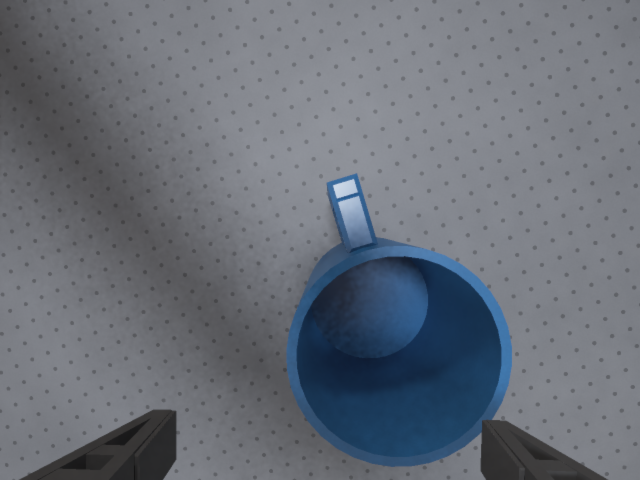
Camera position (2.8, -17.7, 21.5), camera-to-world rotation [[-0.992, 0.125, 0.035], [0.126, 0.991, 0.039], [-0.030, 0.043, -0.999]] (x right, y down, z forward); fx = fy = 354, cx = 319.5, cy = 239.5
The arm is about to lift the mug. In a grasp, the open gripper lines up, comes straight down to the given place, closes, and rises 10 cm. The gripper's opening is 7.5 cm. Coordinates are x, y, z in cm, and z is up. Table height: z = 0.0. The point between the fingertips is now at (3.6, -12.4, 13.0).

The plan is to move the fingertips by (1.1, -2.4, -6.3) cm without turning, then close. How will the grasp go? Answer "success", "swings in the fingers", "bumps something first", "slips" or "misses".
success
